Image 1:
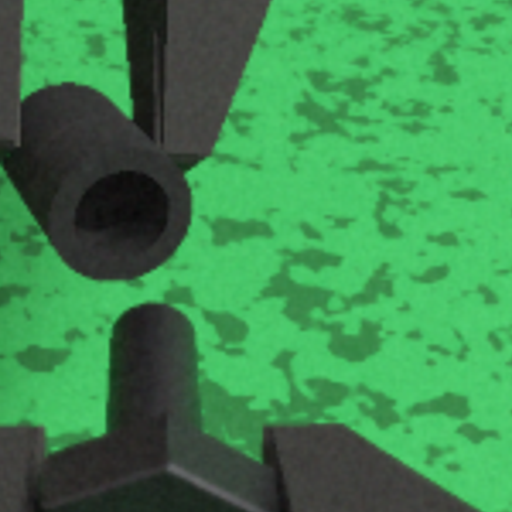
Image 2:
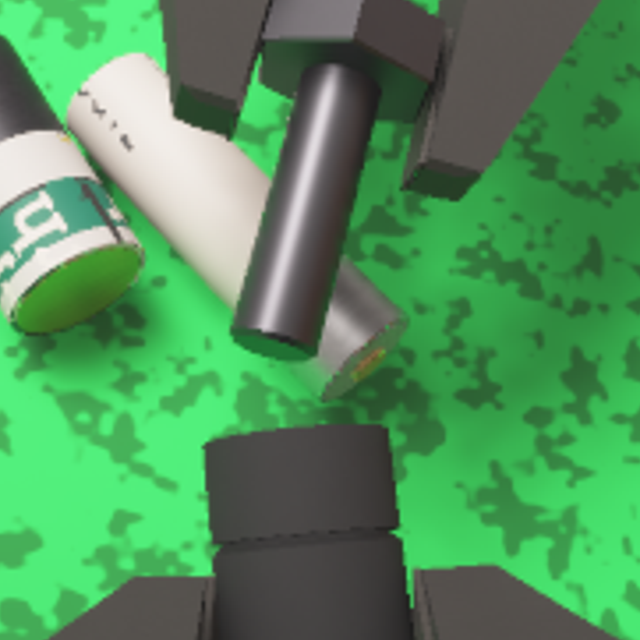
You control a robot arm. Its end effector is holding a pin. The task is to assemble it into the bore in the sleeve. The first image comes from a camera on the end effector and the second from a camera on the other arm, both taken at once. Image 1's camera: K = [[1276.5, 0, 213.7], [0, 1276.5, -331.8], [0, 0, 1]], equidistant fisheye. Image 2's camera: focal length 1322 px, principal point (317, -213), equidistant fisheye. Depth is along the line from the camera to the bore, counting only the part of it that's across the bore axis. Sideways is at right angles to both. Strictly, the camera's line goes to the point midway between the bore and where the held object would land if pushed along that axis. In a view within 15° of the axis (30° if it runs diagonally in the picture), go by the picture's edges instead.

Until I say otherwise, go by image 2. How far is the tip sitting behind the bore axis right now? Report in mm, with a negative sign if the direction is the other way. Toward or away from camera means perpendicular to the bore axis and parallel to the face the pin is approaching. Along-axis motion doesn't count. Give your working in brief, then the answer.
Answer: Image 2: tip at (271, 349), bore at (295, 438)
Image 1: tip at (153, 335), bore at (122, 216)
Let g be the gap along the axis, d the offset away from image 2's camera, and s the offset to the right in image 2
s ≈ -1.8 mm
In image 2 it looks 11.9 mm out along the axis: 0.99 g - 0.13 d = 11.9
In image 1 it looks -7.4 mm across the axis (right is positive): -0.7 d - 0.72 s = -7.4
Solving: g = 13.7 mm, d = 12.4 mm
Answer: 12.4
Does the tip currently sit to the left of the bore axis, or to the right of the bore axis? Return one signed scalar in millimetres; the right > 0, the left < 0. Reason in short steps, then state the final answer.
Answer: Tip at (271, 349), bore at (295, 438)
Gap along the axis ≈ 13.5 mm
Pushed straight in, it lands at (281, 452)
Its miss has a component of 15.5 px to the left
Scale that way ≈ 8.39 px/mm
Offset = 15.5 / 8.39 = 1.8 mm
Answer: -1.8
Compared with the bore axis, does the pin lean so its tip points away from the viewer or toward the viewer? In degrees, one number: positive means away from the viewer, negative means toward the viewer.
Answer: -4
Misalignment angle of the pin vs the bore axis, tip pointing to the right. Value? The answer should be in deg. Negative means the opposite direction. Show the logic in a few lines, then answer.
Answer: Tip at (271, 349)
30 mm back along its center line: (325, 144)
If it were straight, that would be at (251, 133)
The difference has a component of 73.2 px to the right
At about 7.38 px/mm, that's 73.2 / 7.38 = 9.9 mm
Its tail end leans asin(9.9 / 30) = 19° that way, so its tip points to the left
Answer: -19
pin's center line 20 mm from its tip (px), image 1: (154, 414)
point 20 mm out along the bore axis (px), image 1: (172, 275)
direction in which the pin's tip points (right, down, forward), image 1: [-0.05, -0.01, 1.00]
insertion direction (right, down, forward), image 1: [-0.38, 0.00, 0.92]
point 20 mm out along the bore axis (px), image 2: (279, 276)
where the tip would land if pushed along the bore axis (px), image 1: (121, 292)
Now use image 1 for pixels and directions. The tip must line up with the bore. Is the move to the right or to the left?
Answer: right
